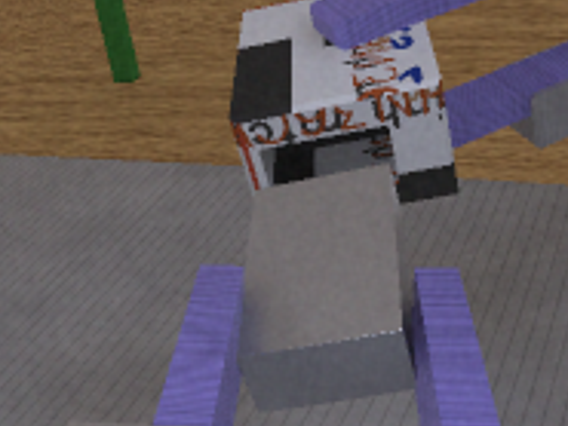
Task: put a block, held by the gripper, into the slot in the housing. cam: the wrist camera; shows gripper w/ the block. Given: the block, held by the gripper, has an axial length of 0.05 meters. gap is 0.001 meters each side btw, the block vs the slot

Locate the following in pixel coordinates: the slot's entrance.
(330, 167)
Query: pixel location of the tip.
(329, 204)
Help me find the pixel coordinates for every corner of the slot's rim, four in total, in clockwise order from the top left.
(258, 149), (388, 125), (400, 183), (275, 206)
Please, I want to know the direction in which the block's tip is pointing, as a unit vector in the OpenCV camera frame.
[0.04, -0.59, 0.81]
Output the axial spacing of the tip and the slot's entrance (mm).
24 mm
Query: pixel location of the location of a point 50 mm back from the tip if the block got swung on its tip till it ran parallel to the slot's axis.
(336, 371)
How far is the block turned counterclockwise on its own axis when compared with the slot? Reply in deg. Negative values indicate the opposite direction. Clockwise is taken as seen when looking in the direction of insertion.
2
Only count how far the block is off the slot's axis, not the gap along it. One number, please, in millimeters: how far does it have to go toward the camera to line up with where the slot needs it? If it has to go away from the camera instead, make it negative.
-6 mm
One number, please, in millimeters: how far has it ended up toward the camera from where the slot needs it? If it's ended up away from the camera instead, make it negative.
+6 mm
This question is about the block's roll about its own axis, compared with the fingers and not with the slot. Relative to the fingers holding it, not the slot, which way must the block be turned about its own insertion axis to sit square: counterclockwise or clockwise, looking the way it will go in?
Clockwise
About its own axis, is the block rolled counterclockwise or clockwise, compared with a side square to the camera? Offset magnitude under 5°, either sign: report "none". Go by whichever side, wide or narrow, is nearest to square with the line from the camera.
counterclockwise
